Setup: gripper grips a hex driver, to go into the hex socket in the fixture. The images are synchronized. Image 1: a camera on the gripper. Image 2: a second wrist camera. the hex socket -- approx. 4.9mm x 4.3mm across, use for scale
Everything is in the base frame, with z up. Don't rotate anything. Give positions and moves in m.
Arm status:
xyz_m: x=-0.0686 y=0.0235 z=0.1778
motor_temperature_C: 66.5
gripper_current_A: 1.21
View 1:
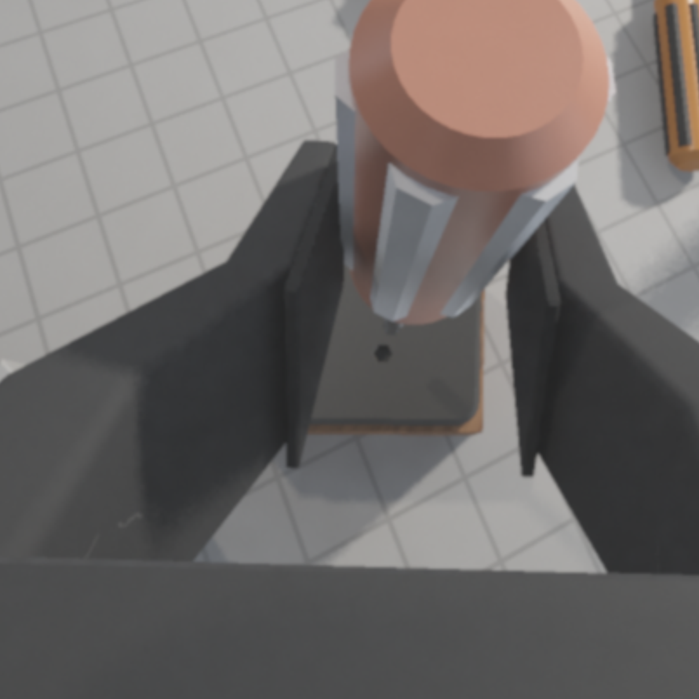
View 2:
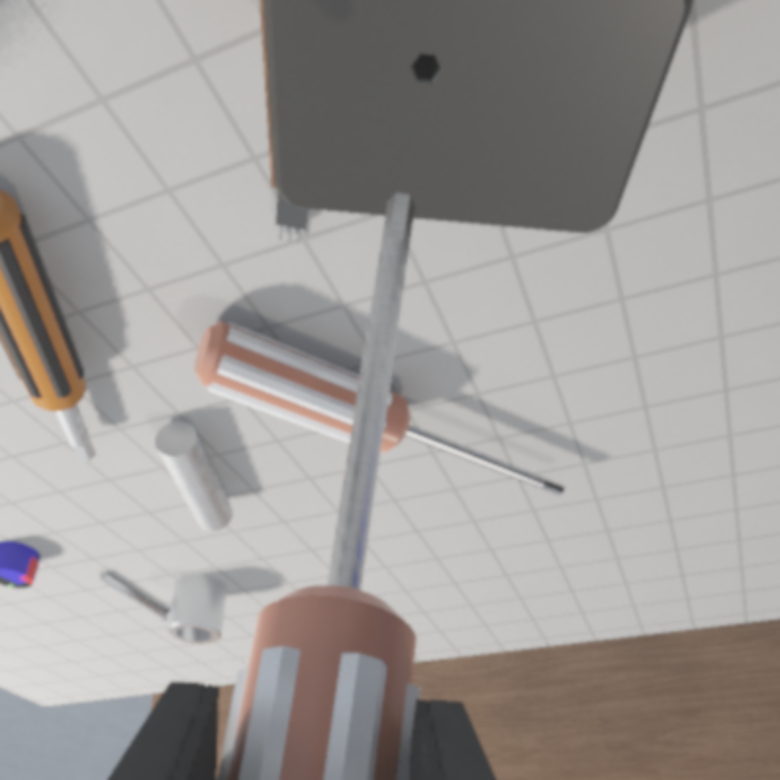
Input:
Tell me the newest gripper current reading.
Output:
1.21 A
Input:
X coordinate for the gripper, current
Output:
-0.0686
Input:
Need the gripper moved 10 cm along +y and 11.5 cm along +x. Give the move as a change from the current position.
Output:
x=0.1150 y=0.1000 z=0.0000
